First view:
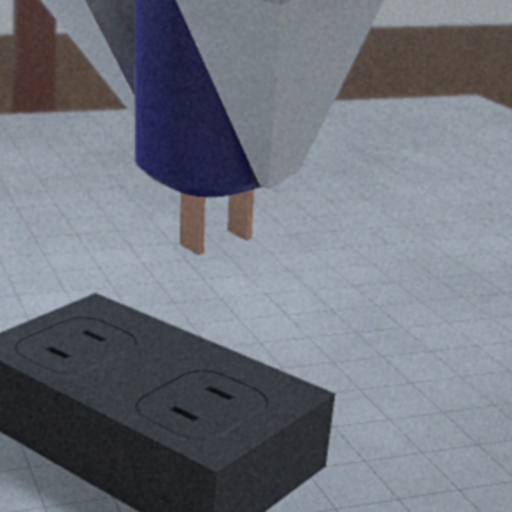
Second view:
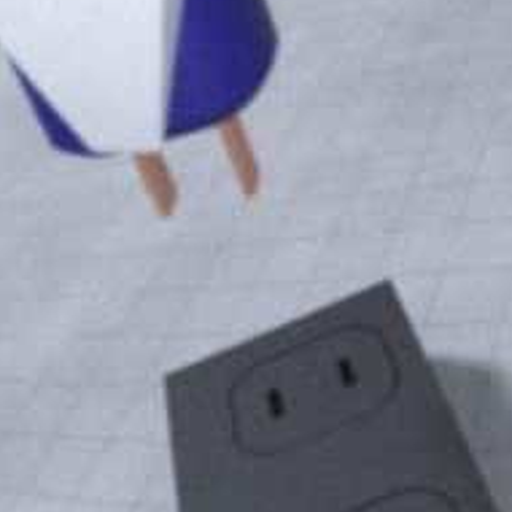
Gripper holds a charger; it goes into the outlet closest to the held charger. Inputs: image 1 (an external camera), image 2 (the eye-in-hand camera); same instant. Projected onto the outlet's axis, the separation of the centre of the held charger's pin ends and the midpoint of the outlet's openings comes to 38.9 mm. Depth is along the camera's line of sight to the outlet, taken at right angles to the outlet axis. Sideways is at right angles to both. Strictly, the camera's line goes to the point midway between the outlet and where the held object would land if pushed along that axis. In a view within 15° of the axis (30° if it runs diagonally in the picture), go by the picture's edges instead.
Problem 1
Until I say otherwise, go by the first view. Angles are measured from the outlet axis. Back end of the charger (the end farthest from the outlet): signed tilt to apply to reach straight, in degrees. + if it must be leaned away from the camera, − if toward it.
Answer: 3°
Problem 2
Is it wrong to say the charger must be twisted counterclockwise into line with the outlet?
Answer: No
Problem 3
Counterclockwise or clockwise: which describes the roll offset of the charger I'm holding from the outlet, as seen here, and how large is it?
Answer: Clockwise, 14°.
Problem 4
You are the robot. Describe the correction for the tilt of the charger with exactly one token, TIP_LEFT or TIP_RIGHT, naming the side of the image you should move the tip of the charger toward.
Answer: TIP_LEFT
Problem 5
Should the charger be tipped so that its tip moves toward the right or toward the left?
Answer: Its tip should move toward the left.
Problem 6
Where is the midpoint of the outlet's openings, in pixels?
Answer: (202, 403)
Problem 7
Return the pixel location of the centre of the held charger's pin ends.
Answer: (215, 243)
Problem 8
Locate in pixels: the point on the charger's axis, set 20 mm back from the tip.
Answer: (218, 152)
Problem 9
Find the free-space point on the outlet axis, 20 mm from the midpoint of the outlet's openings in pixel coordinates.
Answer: (208, 322)
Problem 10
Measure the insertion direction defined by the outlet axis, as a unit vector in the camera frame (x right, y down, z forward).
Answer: [-0.03, 0.92, 0.38]
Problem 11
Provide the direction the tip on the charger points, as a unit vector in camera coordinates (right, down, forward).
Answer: [0.01, 0.91, 0.42]
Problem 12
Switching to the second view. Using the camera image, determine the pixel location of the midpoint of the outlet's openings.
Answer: (310, 387)
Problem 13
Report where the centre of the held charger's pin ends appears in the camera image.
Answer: (212, 196)
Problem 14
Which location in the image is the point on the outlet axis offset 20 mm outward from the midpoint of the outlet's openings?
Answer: (262, 298)
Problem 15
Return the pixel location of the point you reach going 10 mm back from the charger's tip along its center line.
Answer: (186, 137)
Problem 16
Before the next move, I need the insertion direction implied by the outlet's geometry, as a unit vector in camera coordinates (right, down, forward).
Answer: [0.33, 0.77, 0.54]
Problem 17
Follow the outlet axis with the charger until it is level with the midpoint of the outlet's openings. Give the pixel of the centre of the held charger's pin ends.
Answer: (312, 384)
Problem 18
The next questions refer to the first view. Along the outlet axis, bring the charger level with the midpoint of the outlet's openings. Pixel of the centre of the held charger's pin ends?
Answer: (203, 404)
